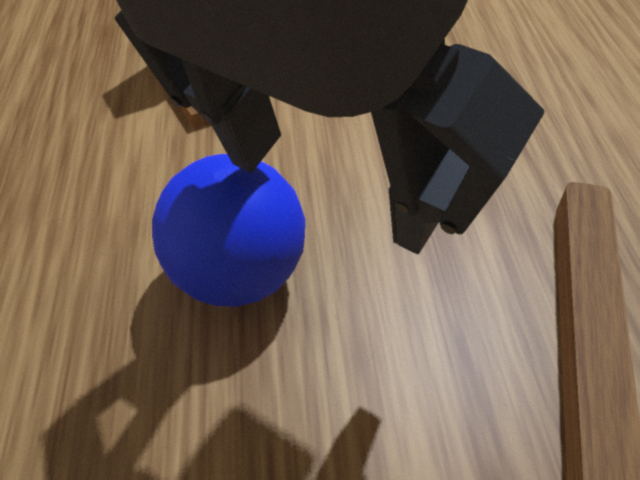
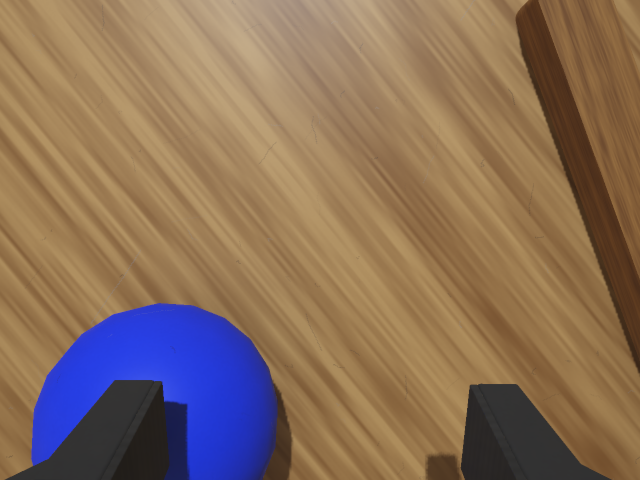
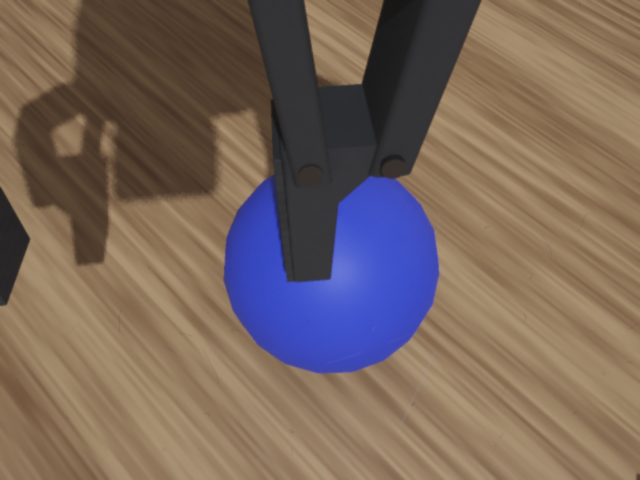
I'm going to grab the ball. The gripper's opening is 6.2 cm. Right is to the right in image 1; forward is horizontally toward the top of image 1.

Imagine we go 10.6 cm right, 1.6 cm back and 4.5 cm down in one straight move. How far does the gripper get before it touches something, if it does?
All the way
